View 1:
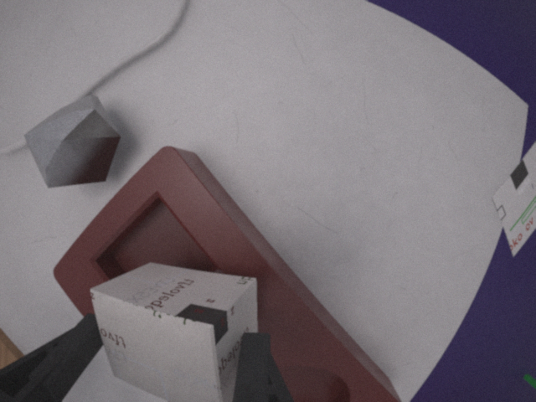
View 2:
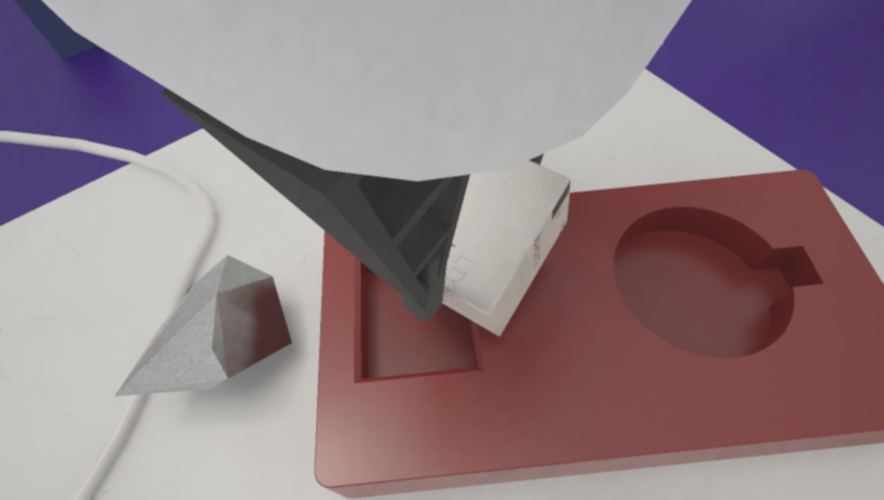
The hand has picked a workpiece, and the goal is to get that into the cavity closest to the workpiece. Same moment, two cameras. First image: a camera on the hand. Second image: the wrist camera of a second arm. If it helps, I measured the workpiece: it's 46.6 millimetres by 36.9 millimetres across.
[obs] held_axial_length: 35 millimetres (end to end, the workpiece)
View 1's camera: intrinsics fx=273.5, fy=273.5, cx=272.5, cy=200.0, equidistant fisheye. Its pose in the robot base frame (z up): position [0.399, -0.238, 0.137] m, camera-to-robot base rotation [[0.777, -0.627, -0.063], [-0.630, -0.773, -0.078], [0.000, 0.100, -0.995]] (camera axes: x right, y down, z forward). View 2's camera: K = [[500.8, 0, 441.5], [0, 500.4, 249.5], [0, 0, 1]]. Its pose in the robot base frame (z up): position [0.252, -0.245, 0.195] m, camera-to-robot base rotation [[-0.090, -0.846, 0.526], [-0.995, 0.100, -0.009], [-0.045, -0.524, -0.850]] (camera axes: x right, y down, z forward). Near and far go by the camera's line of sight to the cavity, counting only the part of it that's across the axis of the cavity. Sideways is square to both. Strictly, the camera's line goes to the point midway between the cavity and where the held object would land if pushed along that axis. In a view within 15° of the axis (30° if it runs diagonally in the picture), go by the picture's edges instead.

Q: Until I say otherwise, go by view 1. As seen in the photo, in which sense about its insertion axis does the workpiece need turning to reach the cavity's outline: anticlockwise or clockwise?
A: anticlockwise

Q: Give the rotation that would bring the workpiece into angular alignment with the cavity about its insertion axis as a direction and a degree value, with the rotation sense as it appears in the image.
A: anticlockwise 39 deg

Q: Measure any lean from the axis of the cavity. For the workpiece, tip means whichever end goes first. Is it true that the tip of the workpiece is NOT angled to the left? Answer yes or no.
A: yes

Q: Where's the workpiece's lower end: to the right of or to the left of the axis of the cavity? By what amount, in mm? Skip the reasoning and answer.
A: 30 mm right
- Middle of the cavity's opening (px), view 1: [148, 267]
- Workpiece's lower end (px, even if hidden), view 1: [202, 312]
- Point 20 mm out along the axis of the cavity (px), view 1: [126, 283]
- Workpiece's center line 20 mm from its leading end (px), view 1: [175, 337]
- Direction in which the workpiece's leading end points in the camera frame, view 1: [0.26, -0.09, 0.96]
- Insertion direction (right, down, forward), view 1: [0.00, -0.10, 0.99]
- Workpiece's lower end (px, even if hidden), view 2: [487, 253]
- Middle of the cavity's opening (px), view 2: [414, 304]
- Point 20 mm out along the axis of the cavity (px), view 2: [408, 278]
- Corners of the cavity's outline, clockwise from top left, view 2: [359, 252], [461, 242], [477, 365], [359, 377]
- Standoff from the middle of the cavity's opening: 11 mm
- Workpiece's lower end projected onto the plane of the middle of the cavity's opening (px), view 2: [486, 268]
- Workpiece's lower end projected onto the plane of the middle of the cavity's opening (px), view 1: [208, 301]
